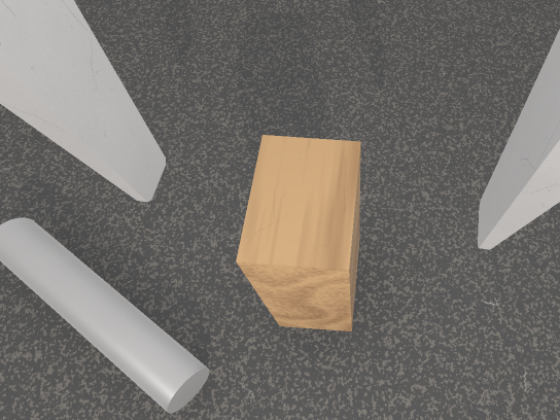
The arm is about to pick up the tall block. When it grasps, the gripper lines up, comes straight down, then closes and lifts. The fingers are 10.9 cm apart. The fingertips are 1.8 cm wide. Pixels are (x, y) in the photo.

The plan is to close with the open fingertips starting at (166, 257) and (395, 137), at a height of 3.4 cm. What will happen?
It slips out as the fingers close.
